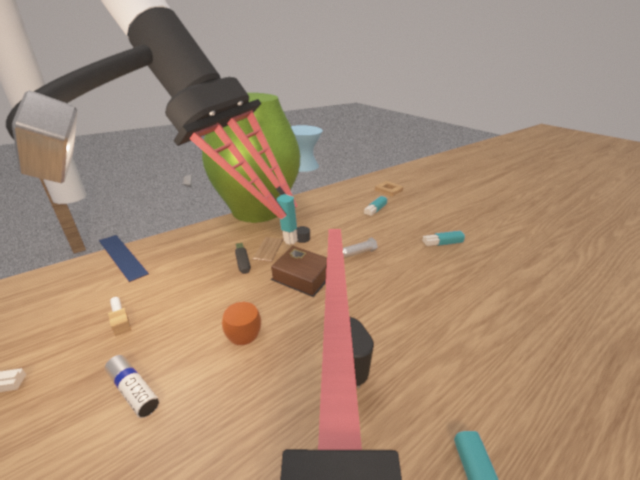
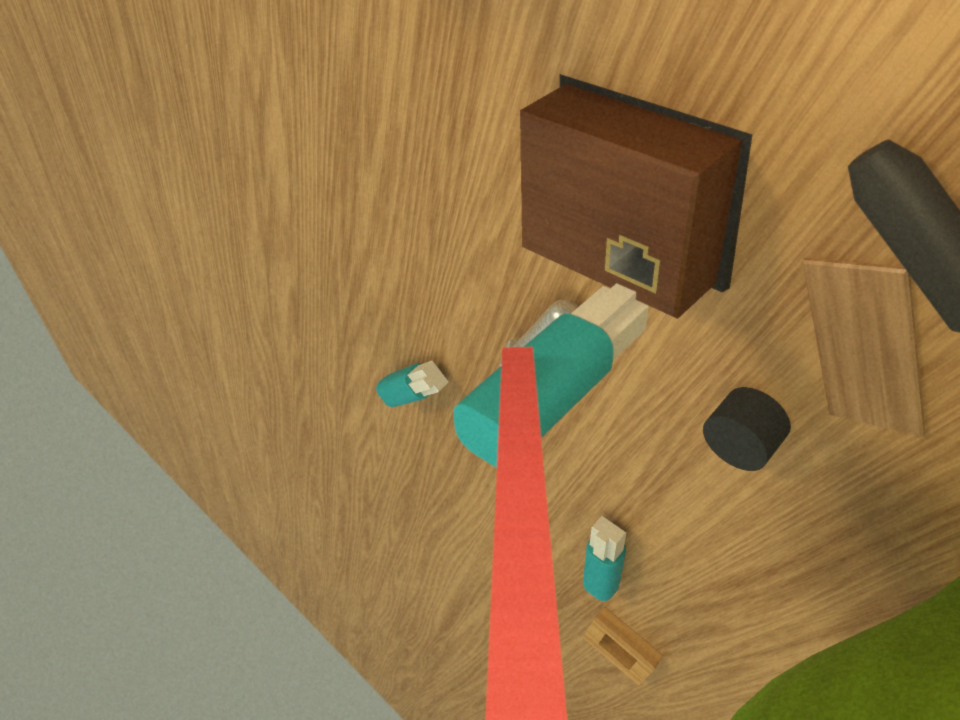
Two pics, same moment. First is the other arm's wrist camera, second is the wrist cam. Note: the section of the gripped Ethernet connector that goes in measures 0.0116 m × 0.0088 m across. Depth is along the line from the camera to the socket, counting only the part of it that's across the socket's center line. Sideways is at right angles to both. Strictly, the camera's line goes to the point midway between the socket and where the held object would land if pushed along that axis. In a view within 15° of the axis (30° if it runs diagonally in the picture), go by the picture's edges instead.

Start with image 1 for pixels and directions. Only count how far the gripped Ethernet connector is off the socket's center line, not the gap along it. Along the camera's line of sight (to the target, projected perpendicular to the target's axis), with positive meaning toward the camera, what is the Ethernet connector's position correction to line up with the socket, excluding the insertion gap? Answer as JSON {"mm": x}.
{"mm": 4.5}
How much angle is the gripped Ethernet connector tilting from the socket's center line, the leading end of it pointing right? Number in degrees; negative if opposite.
1
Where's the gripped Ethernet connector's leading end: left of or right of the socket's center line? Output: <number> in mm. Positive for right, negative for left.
-5.9
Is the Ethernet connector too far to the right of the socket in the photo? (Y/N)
N
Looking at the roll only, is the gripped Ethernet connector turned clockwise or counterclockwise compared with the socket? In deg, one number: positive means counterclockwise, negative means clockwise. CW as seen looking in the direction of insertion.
0
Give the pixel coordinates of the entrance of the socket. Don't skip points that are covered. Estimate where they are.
(297, 253)
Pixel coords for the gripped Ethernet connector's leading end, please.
(290, 240)
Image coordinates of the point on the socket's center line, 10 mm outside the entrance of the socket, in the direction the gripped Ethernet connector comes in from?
(297, 245)
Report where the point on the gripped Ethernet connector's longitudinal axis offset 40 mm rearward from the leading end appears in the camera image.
(286, 206)
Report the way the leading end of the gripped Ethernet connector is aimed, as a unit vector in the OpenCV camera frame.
[0.05, 0.80, 0.59]
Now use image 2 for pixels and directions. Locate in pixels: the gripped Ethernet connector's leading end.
(624, 307)
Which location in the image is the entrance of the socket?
(631, 265)
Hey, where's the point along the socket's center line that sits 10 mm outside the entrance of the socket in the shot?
(606, 286)
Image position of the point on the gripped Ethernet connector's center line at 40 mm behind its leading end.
(510, 411)
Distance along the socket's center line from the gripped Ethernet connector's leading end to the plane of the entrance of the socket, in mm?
13.4 mm
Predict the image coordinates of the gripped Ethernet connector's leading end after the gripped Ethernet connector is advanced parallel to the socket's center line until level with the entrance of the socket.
(658, 277)
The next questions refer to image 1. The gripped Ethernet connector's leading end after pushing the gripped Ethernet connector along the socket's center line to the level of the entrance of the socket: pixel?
(291, 251)
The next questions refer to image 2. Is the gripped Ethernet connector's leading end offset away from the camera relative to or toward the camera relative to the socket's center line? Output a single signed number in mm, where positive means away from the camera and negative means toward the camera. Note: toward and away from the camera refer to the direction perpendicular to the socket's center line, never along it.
-4.0
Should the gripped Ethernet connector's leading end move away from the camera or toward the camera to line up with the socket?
Away
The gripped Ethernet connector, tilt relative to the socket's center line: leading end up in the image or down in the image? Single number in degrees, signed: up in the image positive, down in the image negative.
1
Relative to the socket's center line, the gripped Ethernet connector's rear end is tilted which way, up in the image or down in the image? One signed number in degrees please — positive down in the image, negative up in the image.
1
